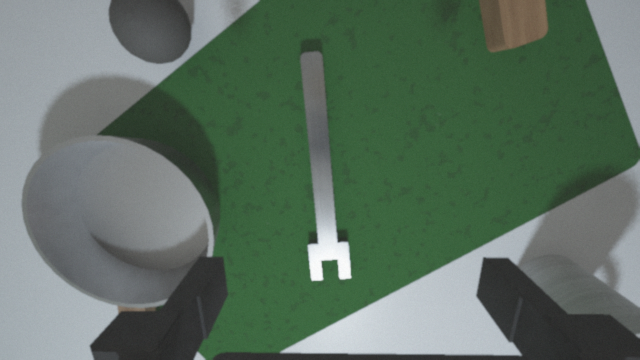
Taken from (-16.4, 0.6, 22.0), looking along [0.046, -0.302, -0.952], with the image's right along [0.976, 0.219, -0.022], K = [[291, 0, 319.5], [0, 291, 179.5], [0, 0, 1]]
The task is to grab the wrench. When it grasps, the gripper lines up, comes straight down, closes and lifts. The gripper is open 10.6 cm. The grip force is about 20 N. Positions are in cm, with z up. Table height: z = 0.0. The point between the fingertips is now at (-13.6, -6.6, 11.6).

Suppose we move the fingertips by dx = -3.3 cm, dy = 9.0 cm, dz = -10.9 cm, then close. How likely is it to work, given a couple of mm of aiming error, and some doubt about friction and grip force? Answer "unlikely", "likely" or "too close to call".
too close to call
